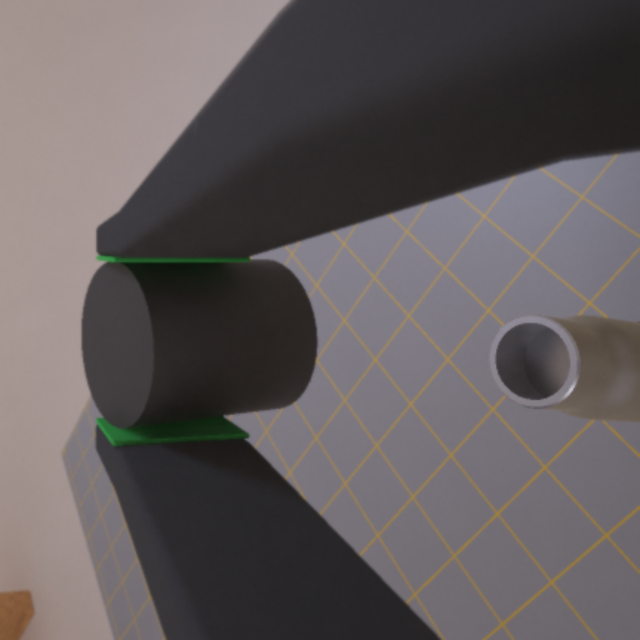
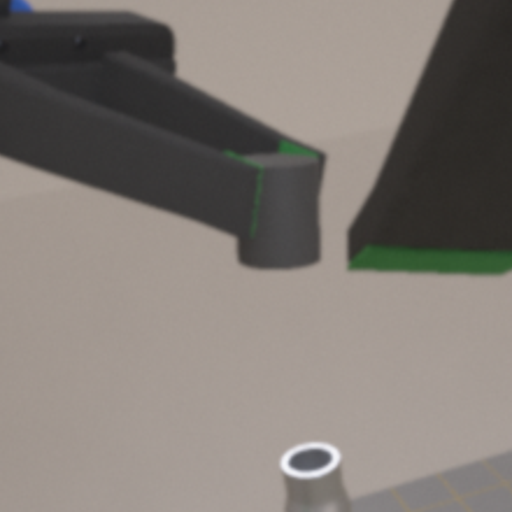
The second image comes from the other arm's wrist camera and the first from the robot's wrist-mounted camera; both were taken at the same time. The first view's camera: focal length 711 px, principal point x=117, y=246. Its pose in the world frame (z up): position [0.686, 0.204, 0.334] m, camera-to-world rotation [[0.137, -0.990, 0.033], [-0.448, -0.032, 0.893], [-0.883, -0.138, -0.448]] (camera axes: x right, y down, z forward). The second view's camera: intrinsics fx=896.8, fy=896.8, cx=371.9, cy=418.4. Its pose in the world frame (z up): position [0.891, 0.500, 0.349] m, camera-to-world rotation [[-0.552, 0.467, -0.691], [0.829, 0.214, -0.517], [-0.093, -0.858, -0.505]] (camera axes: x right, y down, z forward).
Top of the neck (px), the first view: x=531, y=360
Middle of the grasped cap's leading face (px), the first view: x=267, y=333
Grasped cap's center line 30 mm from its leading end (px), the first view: x=124, y=343
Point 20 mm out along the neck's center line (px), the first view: x=475, y=355
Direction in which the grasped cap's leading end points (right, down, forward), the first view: [0.90, 0.00, 0.44]
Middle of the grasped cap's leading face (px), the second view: x=279, y=259
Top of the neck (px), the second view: x=310, y=459
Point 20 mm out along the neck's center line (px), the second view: x=303, y=414
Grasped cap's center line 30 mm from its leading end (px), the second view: x=275, y=166
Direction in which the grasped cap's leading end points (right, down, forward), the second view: [0.01, 0.91, 0.41]
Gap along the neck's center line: 79 mm
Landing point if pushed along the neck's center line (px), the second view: x=310, y=459
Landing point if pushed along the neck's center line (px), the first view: x=531, y=360
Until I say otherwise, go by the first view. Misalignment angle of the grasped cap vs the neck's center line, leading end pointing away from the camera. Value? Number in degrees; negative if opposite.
-1
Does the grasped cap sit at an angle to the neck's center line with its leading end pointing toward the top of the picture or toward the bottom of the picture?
Up
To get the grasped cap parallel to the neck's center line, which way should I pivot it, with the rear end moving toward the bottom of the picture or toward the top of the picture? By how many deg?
Up, 8 deg
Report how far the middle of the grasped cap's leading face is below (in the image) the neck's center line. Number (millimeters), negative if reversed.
0
